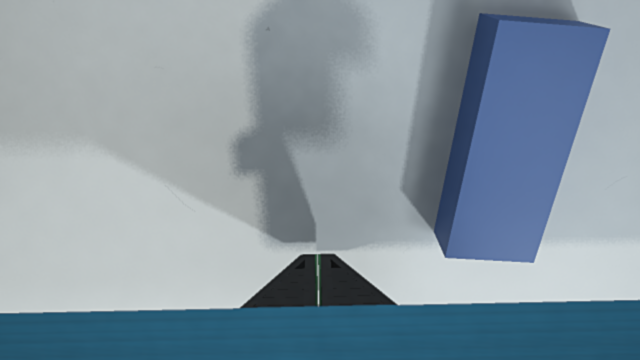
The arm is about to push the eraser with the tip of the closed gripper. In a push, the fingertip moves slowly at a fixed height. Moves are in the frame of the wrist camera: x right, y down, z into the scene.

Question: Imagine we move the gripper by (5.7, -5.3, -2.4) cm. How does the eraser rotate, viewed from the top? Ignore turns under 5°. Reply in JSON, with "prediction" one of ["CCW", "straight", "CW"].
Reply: {"prediction": "CW"}

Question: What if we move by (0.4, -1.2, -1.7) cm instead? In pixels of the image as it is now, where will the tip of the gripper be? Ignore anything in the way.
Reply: (333, 227)

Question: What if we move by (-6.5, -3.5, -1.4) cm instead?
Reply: (61, 135)

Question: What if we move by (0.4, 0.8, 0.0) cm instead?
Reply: (331, 290)
